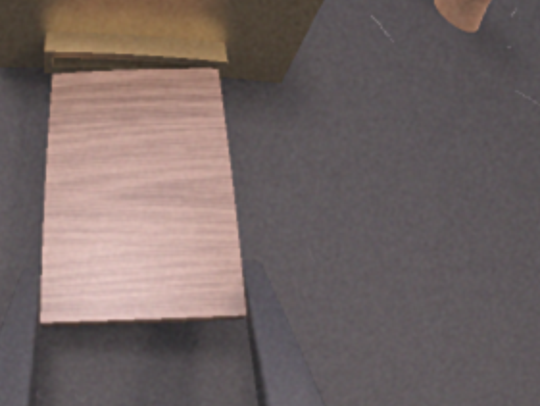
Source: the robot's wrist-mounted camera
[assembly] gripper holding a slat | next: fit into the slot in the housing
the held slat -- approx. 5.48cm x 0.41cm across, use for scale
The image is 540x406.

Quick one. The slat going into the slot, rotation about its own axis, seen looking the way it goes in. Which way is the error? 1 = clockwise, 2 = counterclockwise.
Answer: 2
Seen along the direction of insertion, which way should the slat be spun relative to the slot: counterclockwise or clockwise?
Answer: It should be spun clockwise.
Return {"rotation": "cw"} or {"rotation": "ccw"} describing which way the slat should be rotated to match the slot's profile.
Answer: {"rotation": "cw"}
